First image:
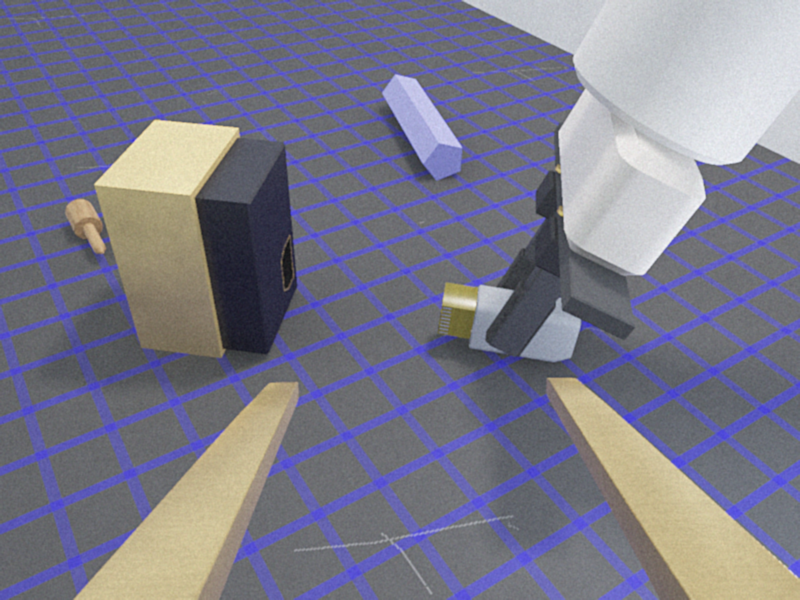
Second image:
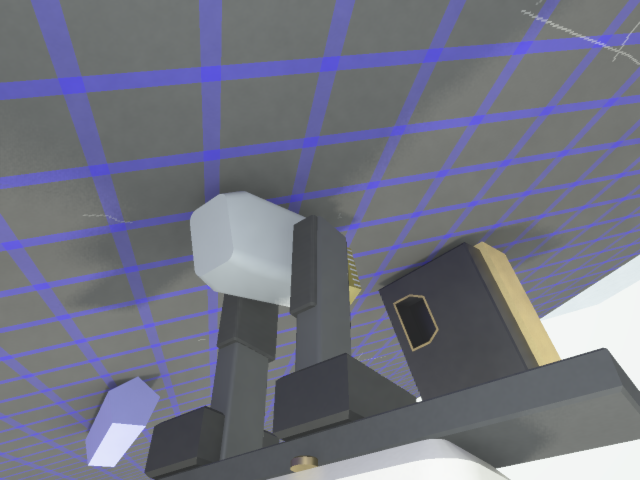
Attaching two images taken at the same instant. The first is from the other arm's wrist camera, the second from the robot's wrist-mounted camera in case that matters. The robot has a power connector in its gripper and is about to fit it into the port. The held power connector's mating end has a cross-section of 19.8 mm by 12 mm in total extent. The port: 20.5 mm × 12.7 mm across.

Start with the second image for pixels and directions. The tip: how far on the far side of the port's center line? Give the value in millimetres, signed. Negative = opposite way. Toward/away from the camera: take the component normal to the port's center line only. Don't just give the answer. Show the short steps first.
The second image: tip at (341, 276), port at (416, 319)
The first image: tip at (441, 310), port at (287, 266)
Let g be the gap along the axis, d the offset away from the second image's camera, and s the offset downward in the second image
s ≈ -10.4 mm
In the second image it looks 24.5 mm out along the axis: 0.43 g + 0.9 d + 0.05 s = 24.5
In the first image it looks 62.2 mm out along the axis: 0.97 g + 0.26 d - 0.02 s = 62.2
Solving: g = 64.7 mm, d = -3.1 mm
Answer: -3.1
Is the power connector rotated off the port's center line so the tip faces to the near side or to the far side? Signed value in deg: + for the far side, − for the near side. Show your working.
If it were straight, the power connector would be seen about 35° from end-on
It's seen about 37° from end-on
Its back end leans 37 - 35 = 2° to the far side, so its tip points to the near side
Answer: -2
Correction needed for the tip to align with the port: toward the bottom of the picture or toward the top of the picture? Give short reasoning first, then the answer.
Tip at (341, 276), port at (416, 319)
Gap along the axis ≈ 65.1 mm
Pushed straight in, it lands at (427, 296)
Its miss has a component of 25.1 px toward the top of the picture
Scale that way ≈ 2.41 px/mm
Offset = 25.1 / 2.41 = 10.4 mm
Answer: Down
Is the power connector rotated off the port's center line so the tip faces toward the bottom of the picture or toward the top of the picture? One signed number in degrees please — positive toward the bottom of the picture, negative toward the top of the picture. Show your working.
Tip at (341, 276)
50 mm back along its center line: (221, 237)
If it were straight, that would be at (223, 248)
The difference has a component of 10.5 px toward the top of the picture
At about 4.22 px/mm, that's 10.5 / 4.22 = 2.5 mm
Its back end leans asin(2.5 / 50) = 3° that way, so its tip points toward the bottom of the picture
Answer: +3
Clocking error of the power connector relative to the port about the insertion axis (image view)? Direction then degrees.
CW 5 deg
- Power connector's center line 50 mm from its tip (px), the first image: (566, 331)
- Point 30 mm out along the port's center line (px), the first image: (358, 274)
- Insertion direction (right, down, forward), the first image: [-0.99, -0.12, 0.10]
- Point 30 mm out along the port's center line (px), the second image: (381, 314)
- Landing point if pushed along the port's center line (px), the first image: (282, 291)
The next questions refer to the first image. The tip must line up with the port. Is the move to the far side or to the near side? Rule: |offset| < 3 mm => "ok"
ok
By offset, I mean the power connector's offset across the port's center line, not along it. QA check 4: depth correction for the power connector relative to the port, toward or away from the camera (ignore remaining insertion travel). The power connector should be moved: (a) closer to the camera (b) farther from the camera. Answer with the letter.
b
